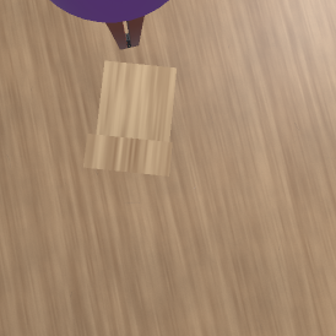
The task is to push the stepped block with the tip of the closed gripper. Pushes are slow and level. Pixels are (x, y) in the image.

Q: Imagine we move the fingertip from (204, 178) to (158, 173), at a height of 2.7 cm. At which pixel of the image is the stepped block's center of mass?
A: (132, 134)

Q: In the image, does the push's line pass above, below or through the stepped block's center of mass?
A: Below it

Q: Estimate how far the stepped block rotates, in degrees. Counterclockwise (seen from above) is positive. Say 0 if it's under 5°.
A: -13
